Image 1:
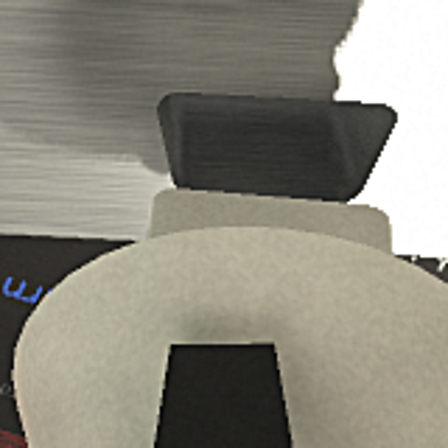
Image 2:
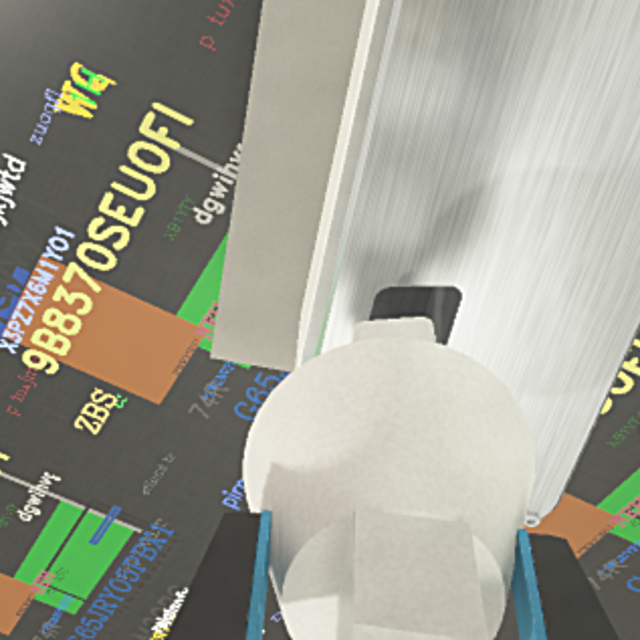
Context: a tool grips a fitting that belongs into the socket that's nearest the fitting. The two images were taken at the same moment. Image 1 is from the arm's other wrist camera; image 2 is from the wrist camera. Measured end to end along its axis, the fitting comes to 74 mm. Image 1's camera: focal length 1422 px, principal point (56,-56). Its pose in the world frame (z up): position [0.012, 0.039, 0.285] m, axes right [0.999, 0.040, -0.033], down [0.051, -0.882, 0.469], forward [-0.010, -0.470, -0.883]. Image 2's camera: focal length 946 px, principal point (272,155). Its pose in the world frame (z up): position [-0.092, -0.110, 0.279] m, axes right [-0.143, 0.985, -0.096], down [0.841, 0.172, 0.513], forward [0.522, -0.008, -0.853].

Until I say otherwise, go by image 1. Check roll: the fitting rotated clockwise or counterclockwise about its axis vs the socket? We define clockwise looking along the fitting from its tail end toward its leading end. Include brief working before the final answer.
Across its leading end, its midline runs from (158,231) to (378,251)
Matched to the socket, that would run from (158,227) to (377,255)
So it's rolled about 3° counterclockwise
Answer: Counterclockwise
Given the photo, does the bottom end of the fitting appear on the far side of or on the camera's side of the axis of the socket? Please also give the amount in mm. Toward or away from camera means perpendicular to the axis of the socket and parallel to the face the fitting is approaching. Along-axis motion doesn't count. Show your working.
Image 1: leading end at (267,241), socket at (272,150)
Image 2: leading end at (382,373), socket at (406,339)
Let g be the gap along the axis, d the offset away from image 1's camera, and s the offset to the right in image 1
s ≈ -2.6 mm
In image 1 it looks 11.6 mm out along the axis: 0.6 g + 0.8 d + 0.01 s = 11.6
In image 2 it looks -4.9 mm across the axis (right is positive): -1.0 d - 0.01 s = -4.9
Solving: g = 12.8 mm, d = 4.9 mm
Answer: 4.9 mm to the far side
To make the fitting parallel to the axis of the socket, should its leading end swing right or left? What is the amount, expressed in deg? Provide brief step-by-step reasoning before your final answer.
Leading end at (267,241)
10 mm back along its center line: (266,292)
If it were straight, that would be at (275,293)
The difference has a component of 8.7 px left
At about 8.05 px/mm, that's 8.7 / 8.05 = 1.1 mm
Its tail end leans asin(1.1 / 10) = 6° that way, so its leading end points right
Answer: 6° left
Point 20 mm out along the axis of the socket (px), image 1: (288,245)
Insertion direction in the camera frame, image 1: [0.03, -0.47, 0.88]
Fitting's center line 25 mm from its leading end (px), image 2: (386,461)
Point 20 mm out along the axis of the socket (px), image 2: (408,409)
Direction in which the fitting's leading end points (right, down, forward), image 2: [0.08, -0.42, 0.91]
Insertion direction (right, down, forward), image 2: [0.10, -0.51, 0.85]
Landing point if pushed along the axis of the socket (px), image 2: (382,330)
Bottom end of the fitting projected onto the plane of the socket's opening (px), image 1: (258,181)
